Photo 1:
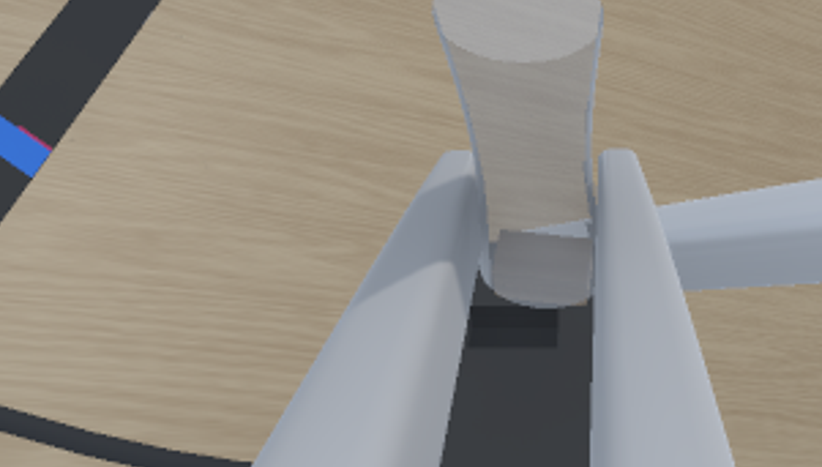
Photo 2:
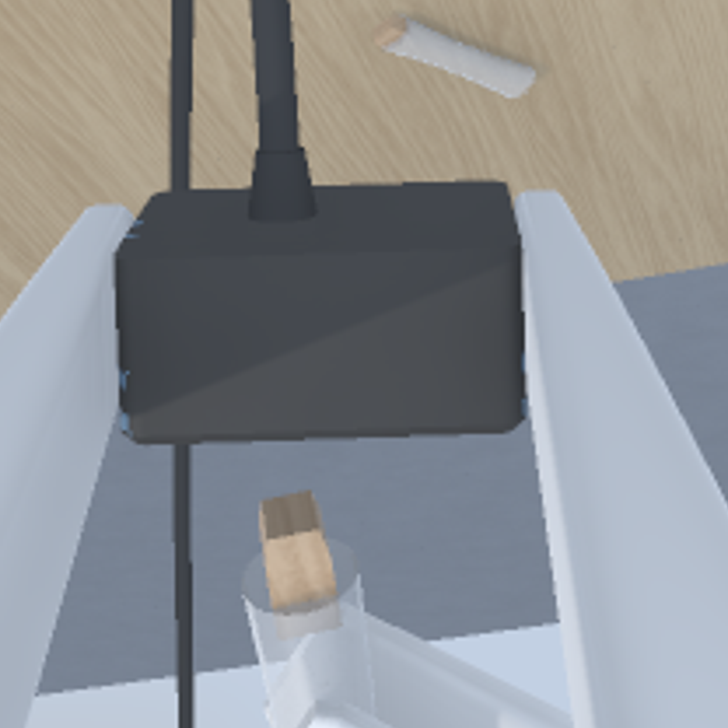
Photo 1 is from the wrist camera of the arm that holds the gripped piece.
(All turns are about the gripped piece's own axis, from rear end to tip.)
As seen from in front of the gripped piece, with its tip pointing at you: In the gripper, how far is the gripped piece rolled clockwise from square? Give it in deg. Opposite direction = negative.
-7.2
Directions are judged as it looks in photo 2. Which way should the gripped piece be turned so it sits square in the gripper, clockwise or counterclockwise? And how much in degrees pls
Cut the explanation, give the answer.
Clockwise, 7.2°
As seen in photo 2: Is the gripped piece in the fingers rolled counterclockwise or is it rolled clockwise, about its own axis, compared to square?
Counterclockwise
